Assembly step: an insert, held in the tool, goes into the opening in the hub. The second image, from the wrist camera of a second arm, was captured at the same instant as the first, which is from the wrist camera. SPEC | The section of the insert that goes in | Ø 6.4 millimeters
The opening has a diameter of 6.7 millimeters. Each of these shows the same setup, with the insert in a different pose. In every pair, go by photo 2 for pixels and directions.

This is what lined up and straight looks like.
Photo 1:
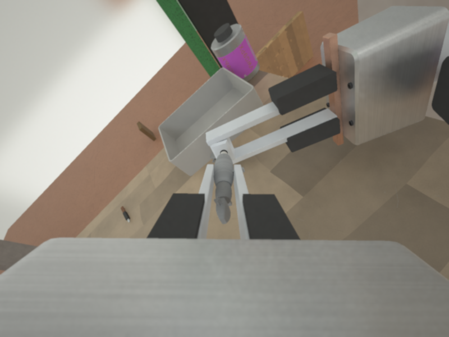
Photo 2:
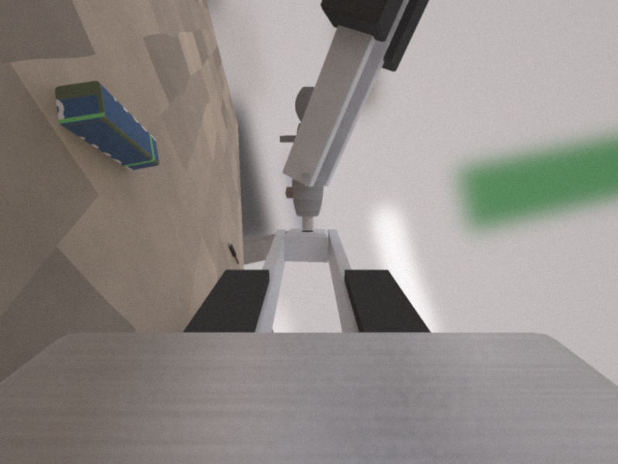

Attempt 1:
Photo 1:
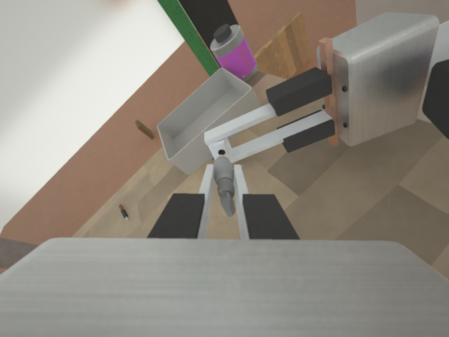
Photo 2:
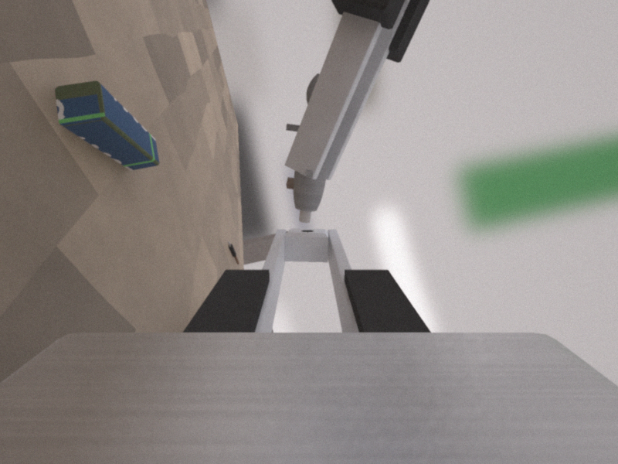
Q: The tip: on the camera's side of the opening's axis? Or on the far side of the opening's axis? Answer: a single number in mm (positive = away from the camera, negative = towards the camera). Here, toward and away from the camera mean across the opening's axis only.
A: 1.0

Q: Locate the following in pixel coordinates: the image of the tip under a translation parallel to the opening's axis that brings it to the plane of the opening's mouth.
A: [304, 230]
